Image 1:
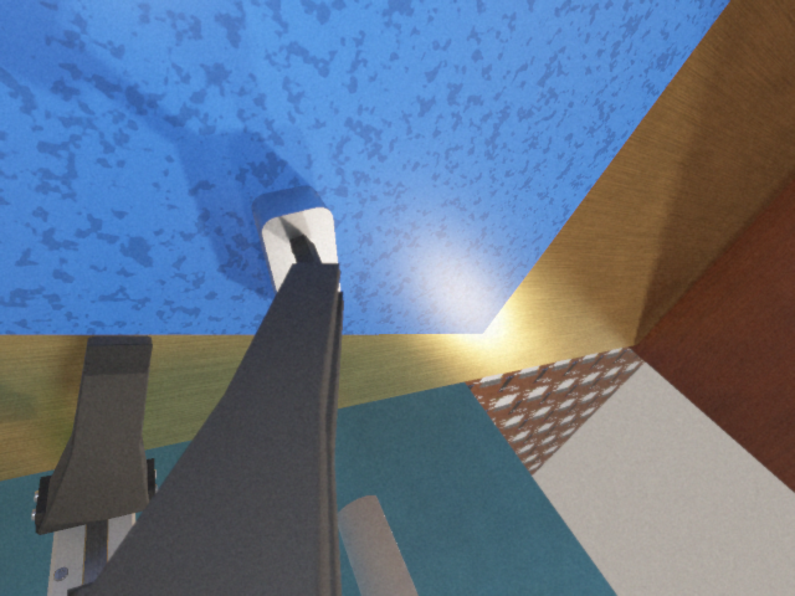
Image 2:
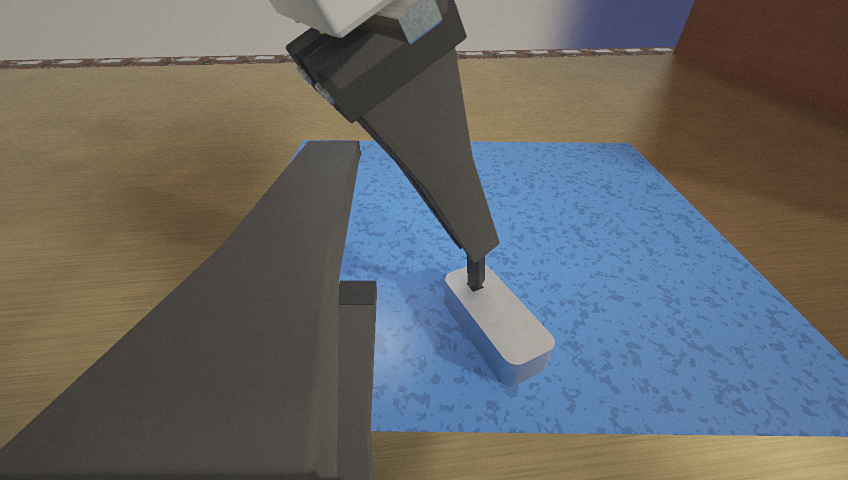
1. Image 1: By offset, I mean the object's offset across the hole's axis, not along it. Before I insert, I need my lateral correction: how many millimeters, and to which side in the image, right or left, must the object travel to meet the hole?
1.3 mm, left
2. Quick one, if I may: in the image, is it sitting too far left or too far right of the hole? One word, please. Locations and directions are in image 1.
right
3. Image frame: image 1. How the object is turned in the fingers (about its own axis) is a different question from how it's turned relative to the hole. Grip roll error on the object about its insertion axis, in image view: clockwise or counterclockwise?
counterclockwise
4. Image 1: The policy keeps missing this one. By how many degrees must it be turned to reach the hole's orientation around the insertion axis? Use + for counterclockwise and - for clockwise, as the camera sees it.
-31°
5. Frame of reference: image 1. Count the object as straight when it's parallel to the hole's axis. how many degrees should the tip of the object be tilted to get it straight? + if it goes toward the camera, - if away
+5°
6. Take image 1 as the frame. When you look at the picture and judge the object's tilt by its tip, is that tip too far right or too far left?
The tip is too far right.
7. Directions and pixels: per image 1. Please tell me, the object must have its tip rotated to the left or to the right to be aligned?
To the left.
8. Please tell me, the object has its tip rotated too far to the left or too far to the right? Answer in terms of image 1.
Too far to the right.
